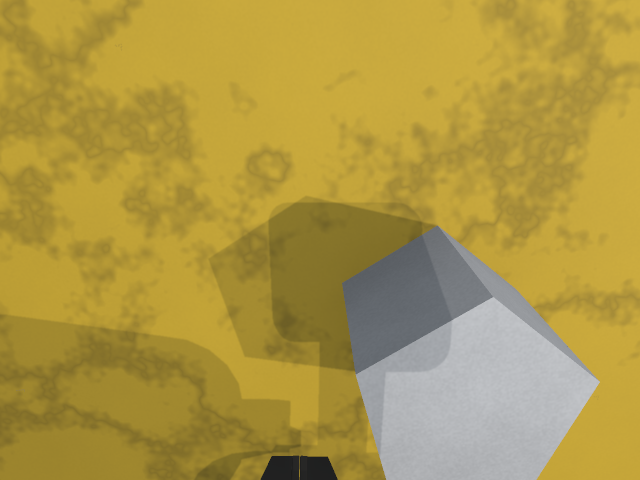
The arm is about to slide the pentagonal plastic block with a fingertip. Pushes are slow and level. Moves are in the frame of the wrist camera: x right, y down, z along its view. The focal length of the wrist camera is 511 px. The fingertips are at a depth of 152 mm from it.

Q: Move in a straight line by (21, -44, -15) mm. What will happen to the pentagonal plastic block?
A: It slides, and turns clockwise by about 30° (seen from above).
